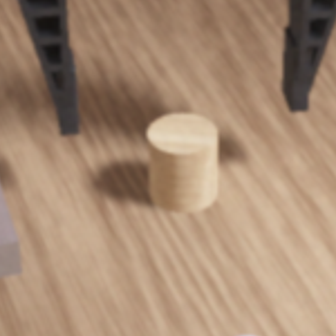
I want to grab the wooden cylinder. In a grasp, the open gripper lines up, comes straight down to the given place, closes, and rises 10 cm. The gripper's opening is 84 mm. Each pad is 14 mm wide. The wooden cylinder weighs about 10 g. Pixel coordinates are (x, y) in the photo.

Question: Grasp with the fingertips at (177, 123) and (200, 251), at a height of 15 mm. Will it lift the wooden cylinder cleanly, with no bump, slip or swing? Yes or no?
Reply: Yes
